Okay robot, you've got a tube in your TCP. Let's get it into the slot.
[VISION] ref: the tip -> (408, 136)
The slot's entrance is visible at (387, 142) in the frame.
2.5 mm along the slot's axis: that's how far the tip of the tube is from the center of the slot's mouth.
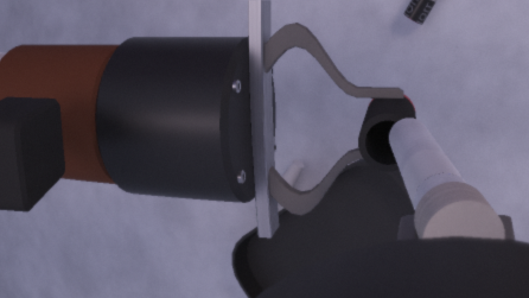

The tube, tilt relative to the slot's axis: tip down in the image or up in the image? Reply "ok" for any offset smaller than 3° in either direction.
ok
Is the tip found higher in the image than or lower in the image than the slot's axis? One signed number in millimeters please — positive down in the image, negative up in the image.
-2.6
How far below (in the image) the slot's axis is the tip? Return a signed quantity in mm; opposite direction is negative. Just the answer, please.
-2.6
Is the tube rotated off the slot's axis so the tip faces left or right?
left
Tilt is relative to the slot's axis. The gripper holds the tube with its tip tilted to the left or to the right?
The tip is tilted to the left.
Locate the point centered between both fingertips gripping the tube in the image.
(456, 221)
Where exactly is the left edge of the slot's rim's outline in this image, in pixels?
(365, 143)
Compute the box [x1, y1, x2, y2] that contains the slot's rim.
[365, 120, 410, 164]
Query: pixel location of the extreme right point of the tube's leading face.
(426, 136)
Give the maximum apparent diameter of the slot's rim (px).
46
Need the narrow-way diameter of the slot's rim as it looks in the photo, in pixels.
44
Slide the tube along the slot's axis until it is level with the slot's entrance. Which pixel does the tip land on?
(408, 135)
